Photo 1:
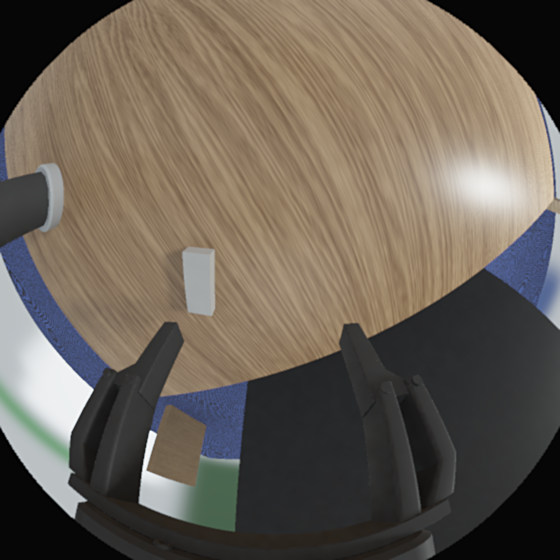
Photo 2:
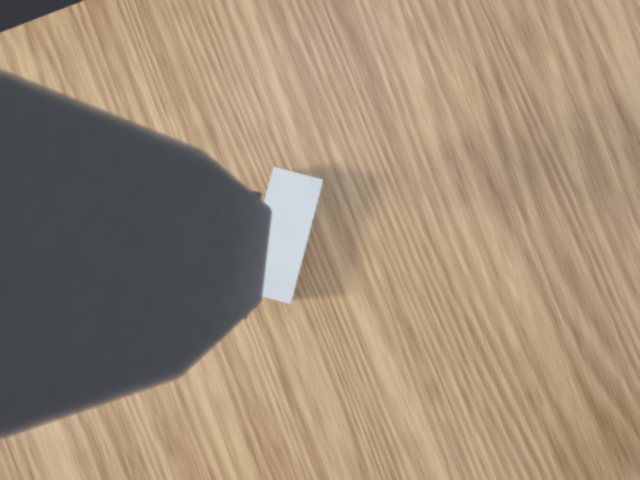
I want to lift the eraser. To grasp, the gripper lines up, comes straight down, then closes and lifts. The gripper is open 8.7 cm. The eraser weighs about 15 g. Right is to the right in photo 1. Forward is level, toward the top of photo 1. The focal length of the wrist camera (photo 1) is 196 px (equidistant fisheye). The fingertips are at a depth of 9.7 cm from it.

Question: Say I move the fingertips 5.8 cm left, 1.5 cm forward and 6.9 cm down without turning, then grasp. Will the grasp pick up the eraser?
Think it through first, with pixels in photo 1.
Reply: Open fingertips: [153, 262] and [246, 259]
Their height above the table: 0.9 cm
Way in: clear.
The fingers overlap it by 0.4 cm from their tips.
Width at the pads: 2.4 cm
Once gripped, the pads press on it head-on.
Weight: about 15 g
Center of mass: [199, 282], 2.2 cm horizontally from the middle of where it's gripped
The pads can hold that.
Answer: Yes

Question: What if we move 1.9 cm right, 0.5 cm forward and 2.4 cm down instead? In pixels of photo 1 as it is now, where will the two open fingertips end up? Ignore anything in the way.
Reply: [221, 301] and [360, 300]
